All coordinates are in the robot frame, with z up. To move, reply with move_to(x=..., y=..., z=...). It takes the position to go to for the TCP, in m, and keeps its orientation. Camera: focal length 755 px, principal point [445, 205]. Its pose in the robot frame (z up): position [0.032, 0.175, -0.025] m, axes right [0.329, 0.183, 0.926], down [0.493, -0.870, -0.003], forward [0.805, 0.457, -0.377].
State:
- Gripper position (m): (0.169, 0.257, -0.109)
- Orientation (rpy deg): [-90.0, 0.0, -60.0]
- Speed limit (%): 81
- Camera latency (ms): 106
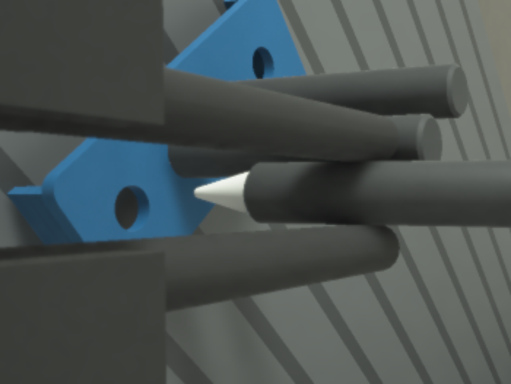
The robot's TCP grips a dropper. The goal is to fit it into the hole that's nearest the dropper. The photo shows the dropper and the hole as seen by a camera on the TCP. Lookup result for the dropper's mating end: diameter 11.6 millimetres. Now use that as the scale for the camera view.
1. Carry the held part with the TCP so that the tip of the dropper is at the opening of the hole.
move_to(x=0.172, y=0.254, z=-0.131)

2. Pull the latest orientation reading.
[-90.0, 0.0, -60.0]

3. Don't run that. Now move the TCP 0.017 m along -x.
move_to(x=0.152, y=0.257, z=-0.109)
